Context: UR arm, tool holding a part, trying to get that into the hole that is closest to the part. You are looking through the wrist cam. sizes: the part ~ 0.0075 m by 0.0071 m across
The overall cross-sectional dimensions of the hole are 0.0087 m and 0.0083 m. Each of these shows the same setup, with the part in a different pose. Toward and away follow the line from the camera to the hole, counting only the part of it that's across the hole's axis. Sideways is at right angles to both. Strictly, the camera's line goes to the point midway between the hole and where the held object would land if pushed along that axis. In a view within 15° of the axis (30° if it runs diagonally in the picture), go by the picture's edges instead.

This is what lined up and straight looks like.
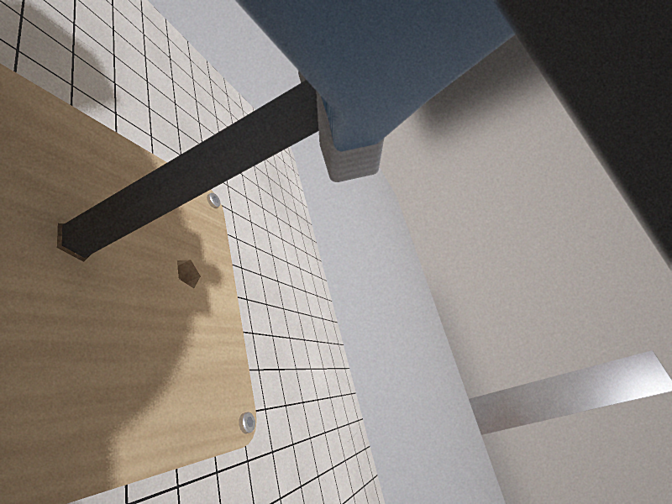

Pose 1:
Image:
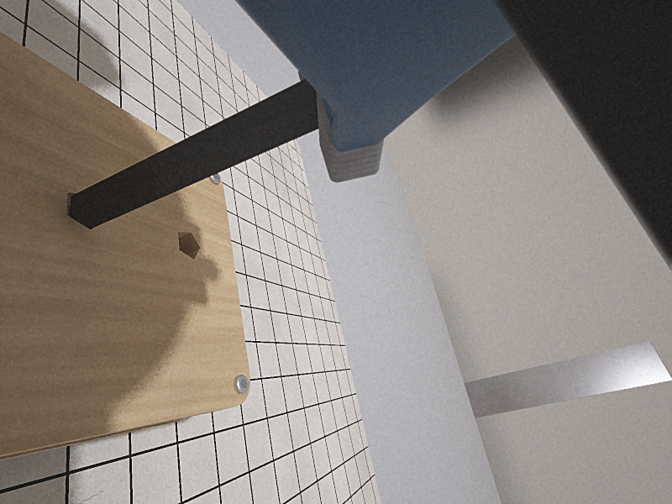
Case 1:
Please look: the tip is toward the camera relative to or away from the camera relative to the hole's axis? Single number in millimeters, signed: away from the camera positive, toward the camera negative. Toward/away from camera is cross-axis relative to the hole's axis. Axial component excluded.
-2
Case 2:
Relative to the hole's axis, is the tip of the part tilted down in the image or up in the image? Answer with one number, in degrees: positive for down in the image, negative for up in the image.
-2
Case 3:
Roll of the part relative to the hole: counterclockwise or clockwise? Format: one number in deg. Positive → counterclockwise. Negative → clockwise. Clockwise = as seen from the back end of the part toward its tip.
-2
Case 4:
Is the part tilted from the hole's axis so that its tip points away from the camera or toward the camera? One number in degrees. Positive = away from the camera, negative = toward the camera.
+4
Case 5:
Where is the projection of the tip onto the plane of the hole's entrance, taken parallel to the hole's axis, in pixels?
(78, 215)
